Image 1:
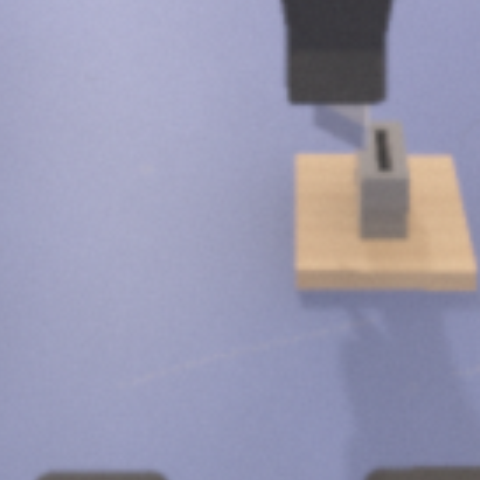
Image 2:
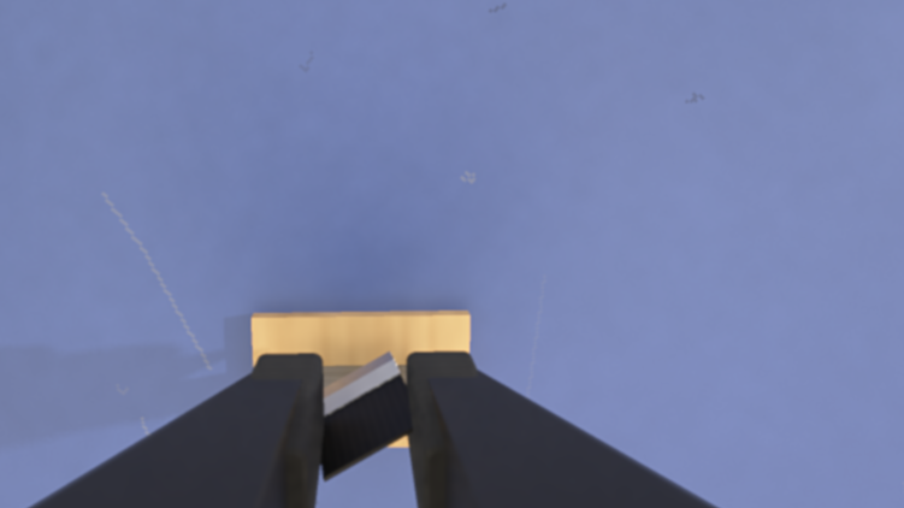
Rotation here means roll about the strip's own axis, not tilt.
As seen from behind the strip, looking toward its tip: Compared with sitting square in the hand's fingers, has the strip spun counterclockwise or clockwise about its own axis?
Counterclockwise
